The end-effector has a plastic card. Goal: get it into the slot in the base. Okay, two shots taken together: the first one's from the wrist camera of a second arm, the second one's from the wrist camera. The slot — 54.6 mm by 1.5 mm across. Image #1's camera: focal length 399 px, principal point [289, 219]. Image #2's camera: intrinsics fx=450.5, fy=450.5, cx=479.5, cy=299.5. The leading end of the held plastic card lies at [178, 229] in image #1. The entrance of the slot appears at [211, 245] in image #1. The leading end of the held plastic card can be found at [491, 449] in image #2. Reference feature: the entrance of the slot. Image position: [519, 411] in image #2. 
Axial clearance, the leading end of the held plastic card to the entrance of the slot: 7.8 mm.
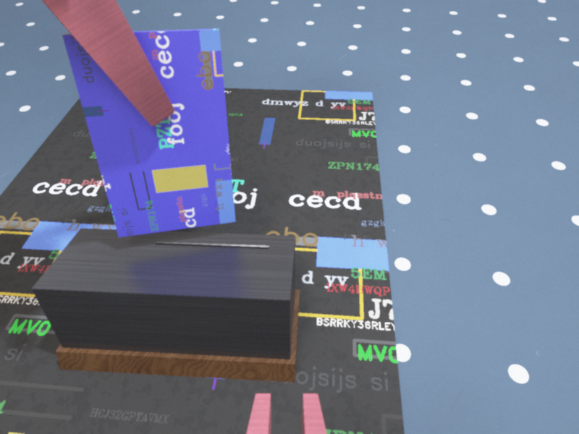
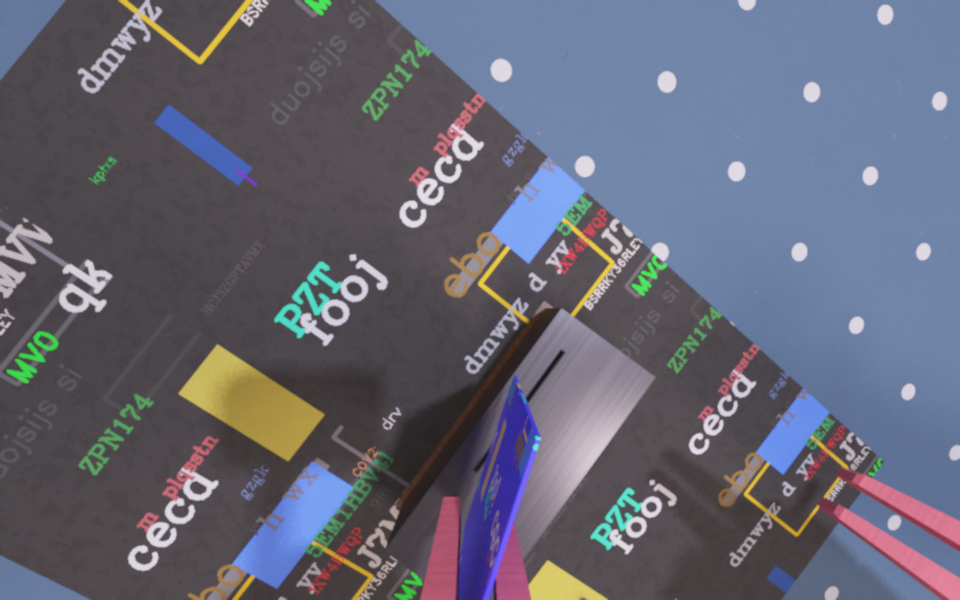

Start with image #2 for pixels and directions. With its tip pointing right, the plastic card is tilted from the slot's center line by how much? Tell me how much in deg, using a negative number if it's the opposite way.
+2
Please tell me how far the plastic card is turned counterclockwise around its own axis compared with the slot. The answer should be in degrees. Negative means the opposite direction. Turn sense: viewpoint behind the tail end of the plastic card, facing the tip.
+18
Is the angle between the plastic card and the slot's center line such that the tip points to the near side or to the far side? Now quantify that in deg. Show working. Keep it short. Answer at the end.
Tip at [491, 449]
50 mm back along its center line: [488, 507]
If it were straight, that would be at [497, 514]
The difference has a component of 8.9 px to the near side
At about 4.22 px/mm, that's 8.9 / 4.22 = 2.1 mm
Its tail end leans asin(2.1 / 50) = 2° that way, so its tip points to the far side
Final answer: Far side, 2°
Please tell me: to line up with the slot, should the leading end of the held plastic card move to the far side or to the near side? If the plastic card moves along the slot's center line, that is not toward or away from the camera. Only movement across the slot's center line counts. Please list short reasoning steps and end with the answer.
Image #2: tip at [491, 449], slot at [519, 411]
Image #1: tip at [178, 229], slot at [211, 245]
Let g be the gap along the axis, d the offset away from image #2's camera, and s the offset to the right in image #2
s ≈ -12.8 mm
In image #2 it looks 8.2 mm out along the axis: 0.24 g + 0.96 d + 0.15 s = 8.2
In image #1 it looks 10.1 mm out along the axis: 0.78 g - 0.32 d - 0.53 s = 10.1
Solving: g = 7.8 mm, d = 8.6 mm
Final answer: Near side
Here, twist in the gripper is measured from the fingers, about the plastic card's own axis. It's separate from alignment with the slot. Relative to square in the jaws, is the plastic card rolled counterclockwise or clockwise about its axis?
Clockwise
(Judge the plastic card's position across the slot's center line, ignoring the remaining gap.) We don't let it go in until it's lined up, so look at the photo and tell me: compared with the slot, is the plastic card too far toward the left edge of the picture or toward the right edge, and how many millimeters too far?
Toward the left edge, 12.8 mm
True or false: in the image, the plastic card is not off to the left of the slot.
False
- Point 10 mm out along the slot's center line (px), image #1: [209, 228]
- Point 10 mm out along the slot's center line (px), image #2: [521, 418]
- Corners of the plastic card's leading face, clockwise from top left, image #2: [512, 378], [515, 379], [468, 520], [466, 519]
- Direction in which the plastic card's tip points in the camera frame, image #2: [0.03, 0.05, 1.00]
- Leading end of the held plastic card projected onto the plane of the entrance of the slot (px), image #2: [490, 442]
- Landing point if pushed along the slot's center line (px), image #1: [181, 241]
